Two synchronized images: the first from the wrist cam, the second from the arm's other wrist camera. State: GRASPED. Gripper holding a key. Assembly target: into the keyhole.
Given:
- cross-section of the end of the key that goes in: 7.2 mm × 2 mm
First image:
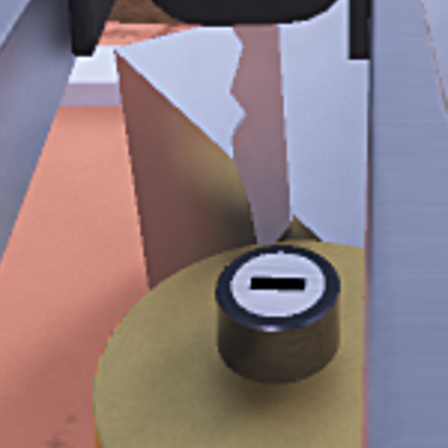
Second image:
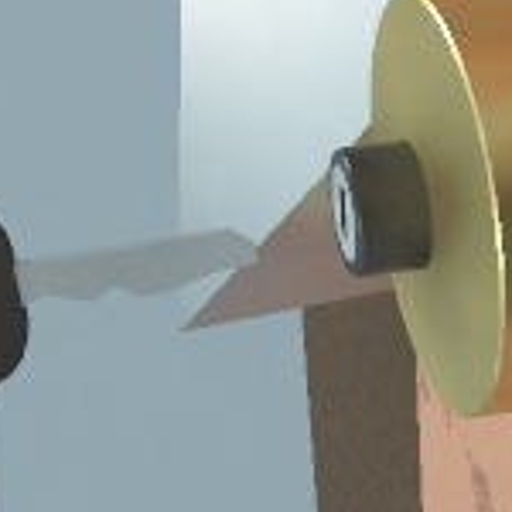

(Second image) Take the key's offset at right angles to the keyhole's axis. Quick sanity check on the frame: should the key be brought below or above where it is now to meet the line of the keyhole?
Above

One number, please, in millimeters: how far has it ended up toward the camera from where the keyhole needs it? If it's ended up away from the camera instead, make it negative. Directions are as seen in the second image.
+6 mm

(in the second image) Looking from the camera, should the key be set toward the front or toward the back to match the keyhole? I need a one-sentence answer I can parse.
It should be set toward the back.

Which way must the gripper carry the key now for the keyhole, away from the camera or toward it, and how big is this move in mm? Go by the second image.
Away from the camera, 6 mm.

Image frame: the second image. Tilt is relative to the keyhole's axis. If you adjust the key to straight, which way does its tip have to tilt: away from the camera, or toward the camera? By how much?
Away from the camera, 5.5 degrees

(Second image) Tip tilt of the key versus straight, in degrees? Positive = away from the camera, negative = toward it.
-5.5°
